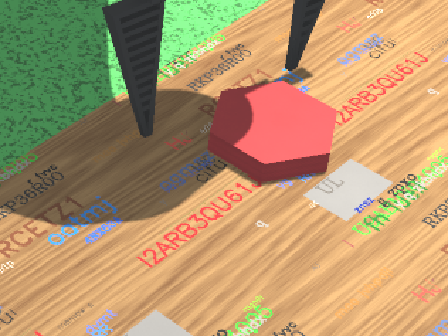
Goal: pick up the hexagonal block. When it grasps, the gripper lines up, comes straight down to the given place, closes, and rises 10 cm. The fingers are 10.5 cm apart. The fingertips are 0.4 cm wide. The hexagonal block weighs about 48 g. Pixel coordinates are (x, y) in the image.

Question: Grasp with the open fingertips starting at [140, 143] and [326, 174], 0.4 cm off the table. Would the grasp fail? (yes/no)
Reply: yes
